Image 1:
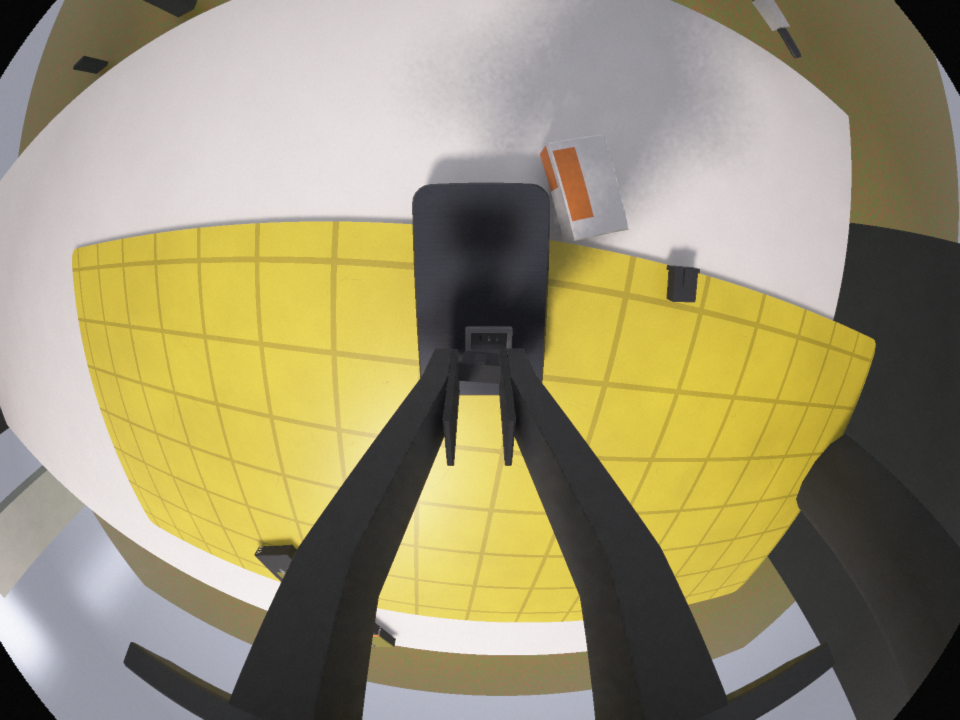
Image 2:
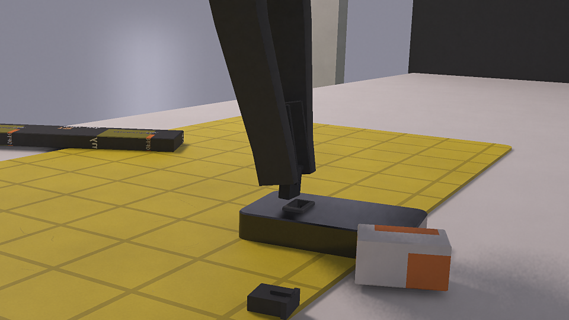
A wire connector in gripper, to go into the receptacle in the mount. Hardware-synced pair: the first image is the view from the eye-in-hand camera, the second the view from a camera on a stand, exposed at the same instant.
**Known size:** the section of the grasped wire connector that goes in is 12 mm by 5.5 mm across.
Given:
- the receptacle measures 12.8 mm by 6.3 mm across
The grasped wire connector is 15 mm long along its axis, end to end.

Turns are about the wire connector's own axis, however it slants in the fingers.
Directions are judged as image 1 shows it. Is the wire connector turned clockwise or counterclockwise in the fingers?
Clockwise

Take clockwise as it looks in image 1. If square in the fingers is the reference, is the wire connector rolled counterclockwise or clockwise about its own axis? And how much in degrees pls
Clockwise, 4 deg

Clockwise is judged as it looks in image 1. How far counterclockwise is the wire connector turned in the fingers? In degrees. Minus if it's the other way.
-4
